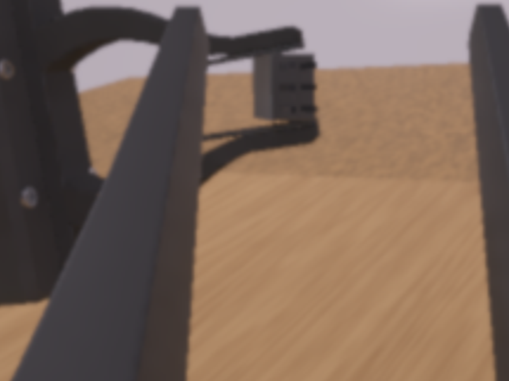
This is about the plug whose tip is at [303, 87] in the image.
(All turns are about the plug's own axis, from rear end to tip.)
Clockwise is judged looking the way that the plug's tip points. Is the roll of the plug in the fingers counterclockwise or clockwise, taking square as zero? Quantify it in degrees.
Counterclockwise, 9 deg
